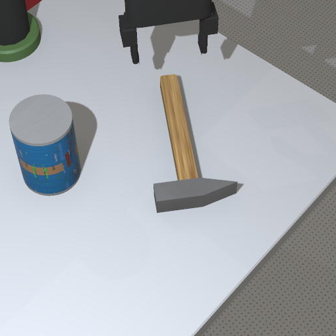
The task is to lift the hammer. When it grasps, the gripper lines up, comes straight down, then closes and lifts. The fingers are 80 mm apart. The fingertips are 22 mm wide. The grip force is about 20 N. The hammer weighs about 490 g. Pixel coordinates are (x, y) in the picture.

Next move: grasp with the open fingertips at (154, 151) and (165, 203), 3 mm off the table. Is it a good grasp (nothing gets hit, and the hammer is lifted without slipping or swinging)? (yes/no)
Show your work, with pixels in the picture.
Way in: a finger hits the hammer at (156, 194).
Answer: no
